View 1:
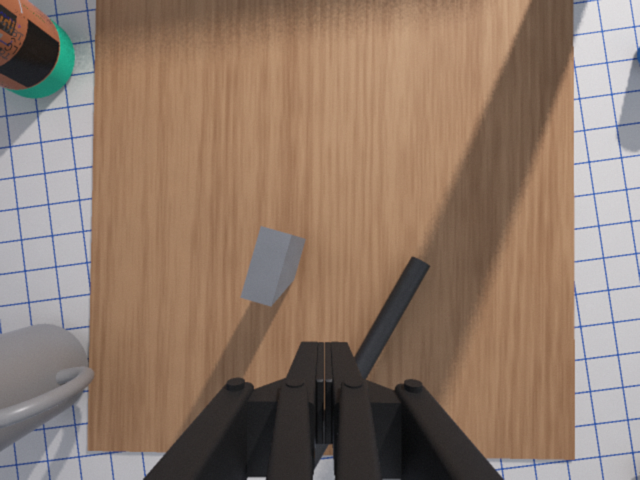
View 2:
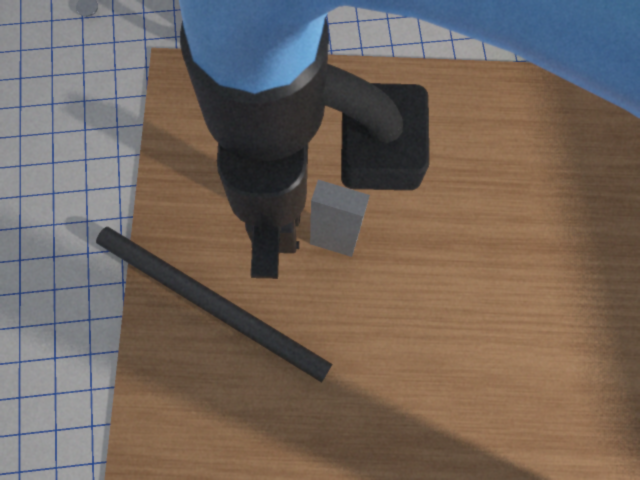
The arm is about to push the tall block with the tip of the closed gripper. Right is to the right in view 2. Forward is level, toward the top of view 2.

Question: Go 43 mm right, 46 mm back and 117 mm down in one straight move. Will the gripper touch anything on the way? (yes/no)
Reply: no
